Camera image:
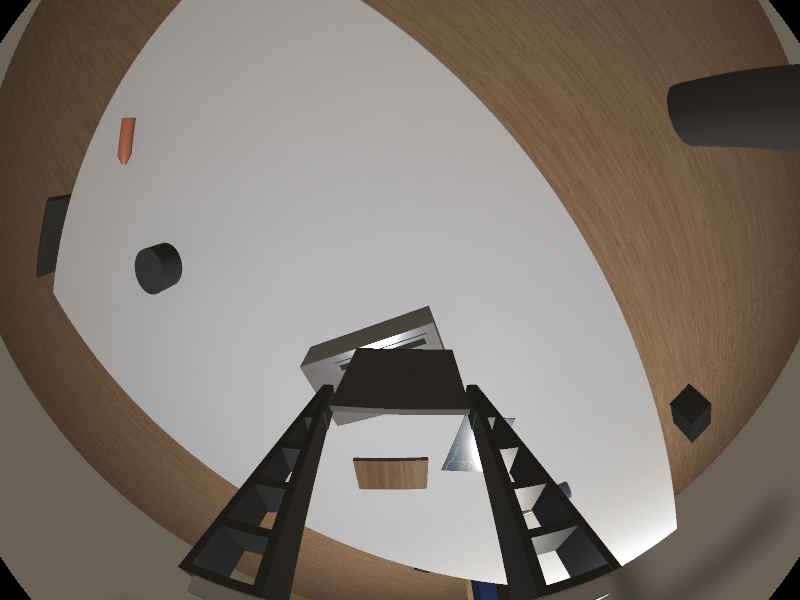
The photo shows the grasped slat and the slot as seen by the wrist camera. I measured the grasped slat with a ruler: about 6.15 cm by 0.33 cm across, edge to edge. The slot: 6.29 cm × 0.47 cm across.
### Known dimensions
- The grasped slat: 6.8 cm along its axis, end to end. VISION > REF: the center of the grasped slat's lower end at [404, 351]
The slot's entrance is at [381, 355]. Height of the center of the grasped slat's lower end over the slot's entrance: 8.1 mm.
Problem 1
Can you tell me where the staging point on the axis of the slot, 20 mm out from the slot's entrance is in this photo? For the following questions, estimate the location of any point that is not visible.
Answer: [379, 371]
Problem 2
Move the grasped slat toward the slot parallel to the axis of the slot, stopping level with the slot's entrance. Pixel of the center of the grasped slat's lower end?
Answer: [404, 345]
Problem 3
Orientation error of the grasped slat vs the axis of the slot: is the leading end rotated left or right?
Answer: Right
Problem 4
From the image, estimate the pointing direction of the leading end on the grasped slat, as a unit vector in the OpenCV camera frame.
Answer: [0.05, -0.22, 0.97]
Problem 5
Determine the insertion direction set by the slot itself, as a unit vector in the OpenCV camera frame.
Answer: [0.00, -0.34, 0.94]
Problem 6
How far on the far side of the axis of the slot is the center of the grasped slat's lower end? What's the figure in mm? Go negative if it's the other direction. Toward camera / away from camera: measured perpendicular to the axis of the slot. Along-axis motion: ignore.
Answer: -8.7
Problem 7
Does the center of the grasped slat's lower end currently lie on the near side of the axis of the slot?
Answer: Yes
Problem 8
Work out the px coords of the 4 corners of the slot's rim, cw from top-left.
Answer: [339, 365], [424, 337], [426, 343], [341, 370]
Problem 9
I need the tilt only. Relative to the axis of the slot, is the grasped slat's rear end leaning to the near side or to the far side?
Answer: Near side
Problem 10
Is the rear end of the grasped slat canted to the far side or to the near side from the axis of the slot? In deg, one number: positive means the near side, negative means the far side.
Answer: 7
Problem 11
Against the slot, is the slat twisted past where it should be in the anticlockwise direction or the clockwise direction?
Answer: clockwise
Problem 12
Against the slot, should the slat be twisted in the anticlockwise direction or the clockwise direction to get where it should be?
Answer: anticlockwise
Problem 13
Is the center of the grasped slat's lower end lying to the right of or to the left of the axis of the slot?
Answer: Right
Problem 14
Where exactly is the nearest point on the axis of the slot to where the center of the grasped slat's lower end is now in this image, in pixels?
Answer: [380, 361]
